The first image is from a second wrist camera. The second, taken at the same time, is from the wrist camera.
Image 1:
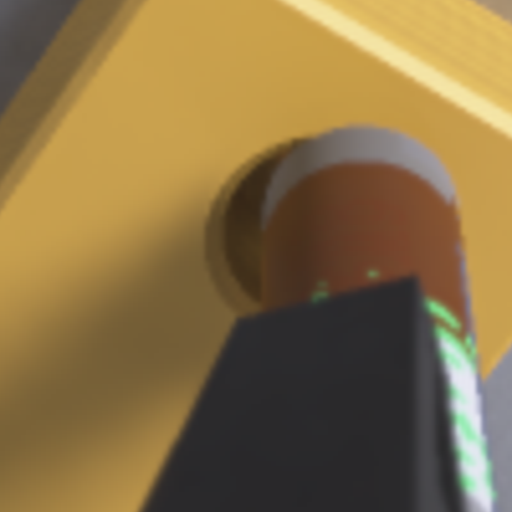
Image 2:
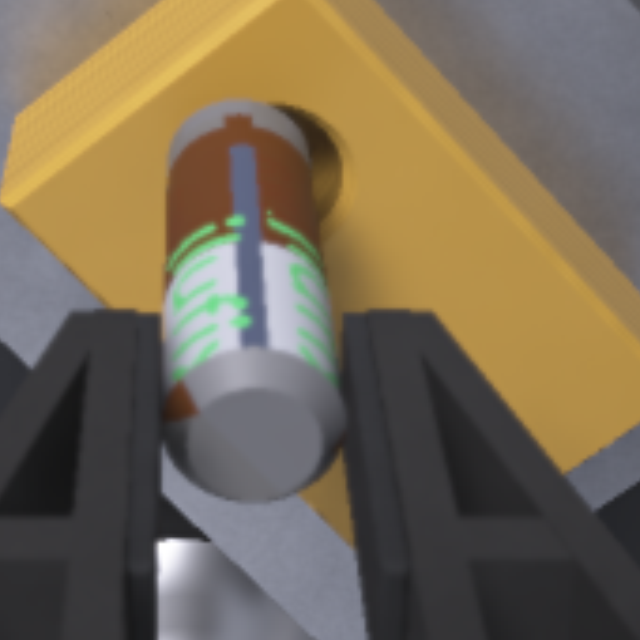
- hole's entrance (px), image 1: [325, 244]
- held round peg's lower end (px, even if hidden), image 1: [360, 198]
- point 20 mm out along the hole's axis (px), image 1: [328, 456]
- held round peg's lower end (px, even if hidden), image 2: [237, 152]
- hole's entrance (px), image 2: [267, 183]
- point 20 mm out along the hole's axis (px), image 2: [282, 339]
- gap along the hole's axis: 0.1 mm
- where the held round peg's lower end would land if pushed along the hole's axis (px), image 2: [237, 151]
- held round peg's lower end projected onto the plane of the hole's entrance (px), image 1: [360, 196]
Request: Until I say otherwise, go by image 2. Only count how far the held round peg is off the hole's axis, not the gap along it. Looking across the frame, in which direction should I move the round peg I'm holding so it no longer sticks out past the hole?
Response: To the right.
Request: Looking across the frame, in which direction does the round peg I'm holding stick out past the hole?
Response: To the left.
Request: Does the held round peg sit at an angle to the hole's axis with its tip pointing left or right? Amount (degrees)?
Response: 0 degrees
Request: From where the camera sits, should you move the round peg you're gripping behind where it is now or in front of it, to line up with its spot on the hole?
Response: Behind
